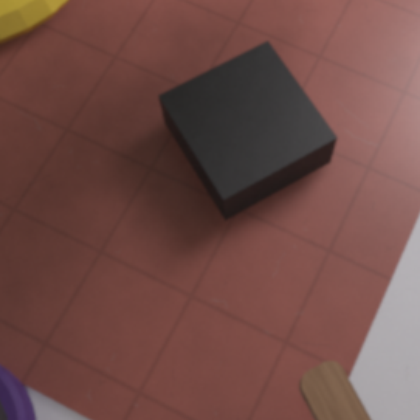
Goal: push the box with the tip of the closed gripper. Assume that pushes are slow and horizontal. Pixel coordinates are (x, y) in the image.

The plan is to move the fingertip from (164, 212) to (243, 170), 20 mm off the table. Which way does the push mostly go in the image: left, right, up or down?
right

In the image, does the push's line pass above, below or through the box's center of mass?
Below it

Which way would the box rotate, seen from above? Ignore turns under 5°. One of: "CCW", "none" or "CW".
CCW
